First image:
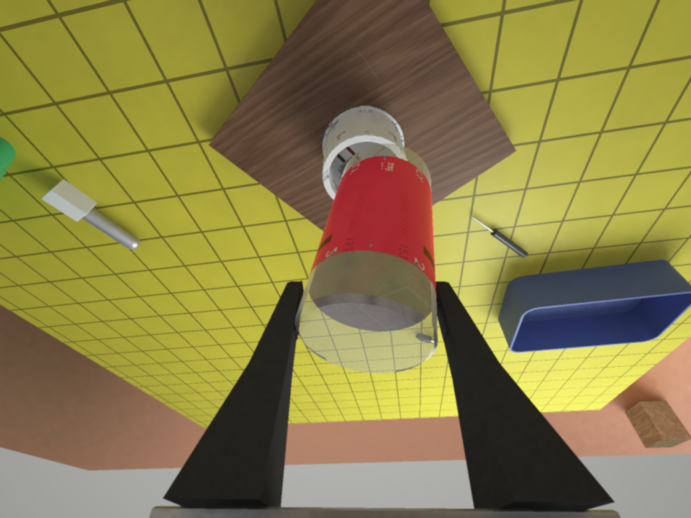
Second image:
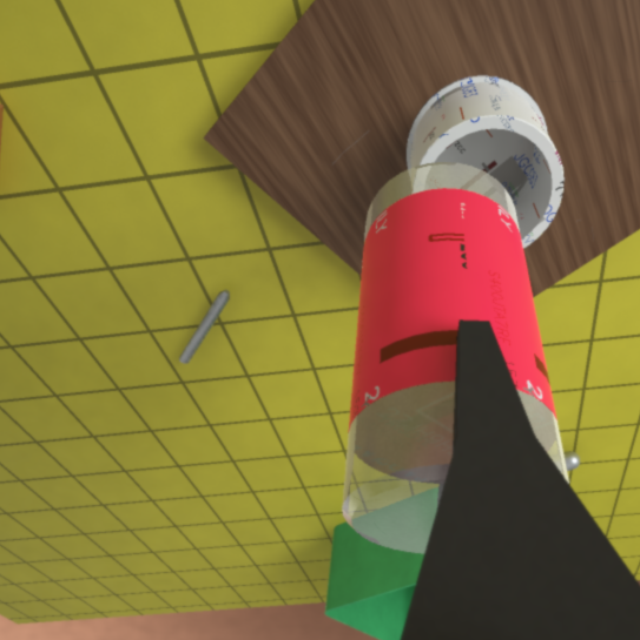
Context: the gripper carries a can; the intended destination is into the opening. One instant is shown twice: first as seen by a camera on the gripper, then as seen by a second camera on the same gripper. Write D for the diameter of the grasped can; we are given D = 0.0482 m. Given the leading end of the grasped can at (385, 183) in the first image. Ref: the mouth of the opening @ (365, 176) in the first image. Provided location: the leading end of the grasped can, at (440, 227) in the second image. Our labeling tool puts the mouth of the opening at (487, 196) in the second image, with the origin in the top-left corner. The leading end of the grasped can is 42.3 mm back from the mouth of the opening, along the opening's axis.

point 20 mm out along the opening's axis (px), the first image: (366, 193)
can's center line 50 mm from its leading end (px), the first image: (376, 245)
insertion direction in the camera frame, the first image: [0.01, -0.72, 0.69]
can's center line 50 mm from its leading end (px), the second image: (447, 346)
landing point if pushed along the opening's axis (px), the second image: (435, 173)
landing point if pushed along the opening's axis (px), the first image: (379, 147)

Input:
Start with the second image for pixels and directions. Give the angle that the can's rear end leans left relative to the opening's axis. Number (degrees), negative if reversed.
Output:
+3

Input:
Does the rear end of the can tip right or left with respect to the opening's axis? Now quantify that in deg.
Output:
left, 3°

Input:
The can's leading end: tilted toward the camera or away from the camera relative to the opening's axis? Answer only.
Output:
toward

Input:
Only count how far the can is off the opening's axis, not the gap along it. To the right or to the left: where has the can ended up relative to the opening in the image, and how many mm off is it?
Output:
To the left, 18.2 mm

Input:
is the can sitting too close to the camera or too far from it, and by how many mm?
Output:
too close to the camera, 14.1 mm

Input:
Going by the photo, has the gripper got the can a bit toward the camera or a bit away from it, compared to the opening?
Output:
A bit toward the camera, 14.1 mm.

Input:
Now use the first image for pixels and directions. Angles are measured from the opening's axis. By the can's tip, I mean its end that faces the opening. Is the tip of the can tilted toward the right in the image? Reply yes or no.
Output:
yes

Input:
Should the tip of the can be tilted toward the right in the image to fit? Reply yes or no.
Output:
no
